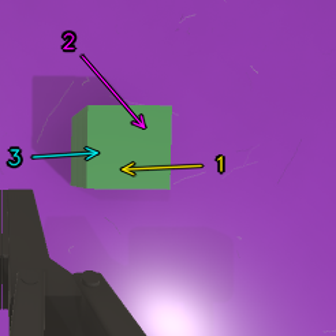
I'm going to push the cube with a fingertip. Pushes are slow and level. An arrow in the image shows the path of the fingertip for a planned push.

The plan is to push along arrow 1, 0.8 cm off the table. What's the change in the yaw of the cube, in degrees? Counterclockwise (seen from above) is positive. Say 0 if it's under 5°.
-23
